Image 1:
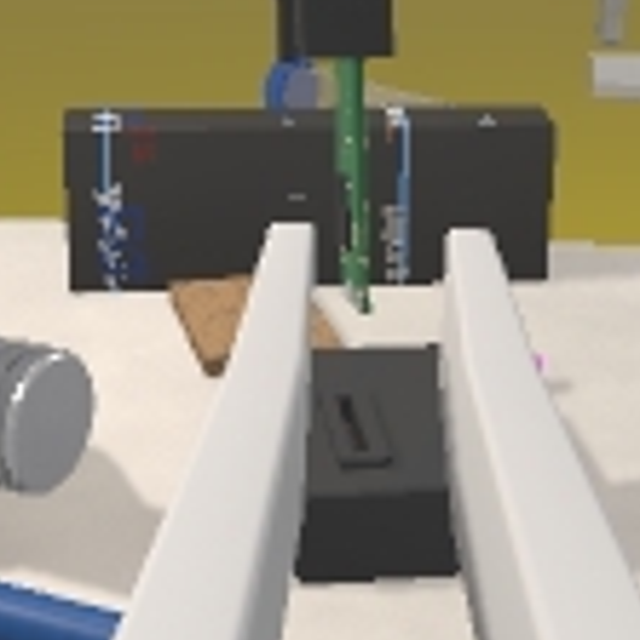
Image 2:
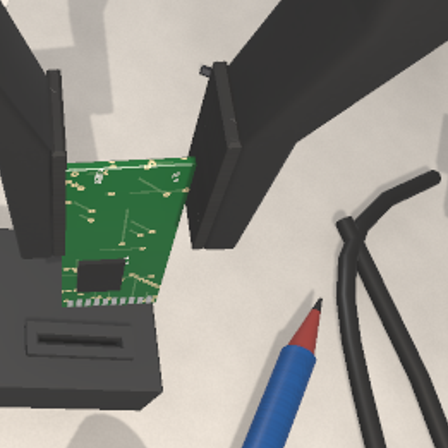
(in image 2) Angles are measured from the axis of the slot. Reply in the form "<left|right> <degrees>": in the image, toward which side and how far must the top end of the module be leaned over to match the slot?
right 15
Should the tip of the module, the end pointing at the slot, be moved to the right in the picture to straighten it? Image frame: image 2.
No
